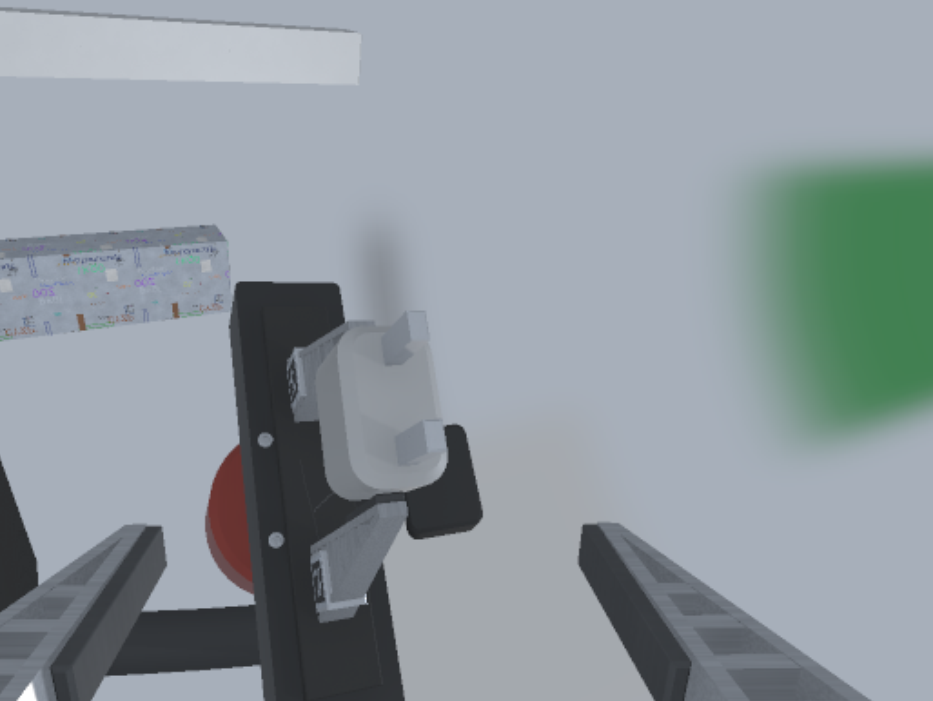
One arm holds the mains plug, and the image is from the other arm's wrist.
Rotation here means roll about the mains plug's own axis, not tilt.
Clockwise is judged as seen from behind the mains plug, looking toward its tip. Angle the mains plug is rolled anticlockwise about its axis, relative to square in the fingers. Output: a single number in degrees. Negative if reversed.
0.0
